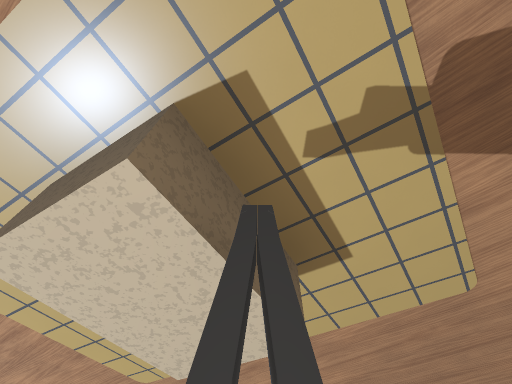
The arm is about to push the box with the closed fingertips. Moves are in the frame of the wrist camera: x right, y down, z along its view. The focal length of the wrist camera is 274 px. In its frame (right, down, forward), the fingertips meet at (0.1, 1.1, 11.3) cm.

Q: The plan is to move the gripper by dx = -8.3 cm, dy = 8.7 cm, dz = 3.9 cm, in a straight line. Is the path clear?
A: No.

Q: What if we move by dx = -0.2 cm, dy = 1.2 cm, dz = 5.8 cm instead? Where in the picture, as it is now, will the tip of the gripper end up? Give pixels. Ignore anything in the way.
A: (253, 228)

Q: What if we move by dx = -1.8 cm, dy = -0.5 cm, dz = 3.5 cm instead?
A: (223, 202)

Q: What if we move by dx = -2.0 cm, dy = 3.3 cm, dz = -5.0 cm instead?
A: (173, 382)

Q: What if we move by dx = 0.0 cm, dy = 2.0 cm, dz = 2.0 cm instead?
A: (257, 255)

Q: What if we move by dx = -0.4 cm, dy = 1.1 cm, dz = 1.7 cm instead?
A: (248, 237)
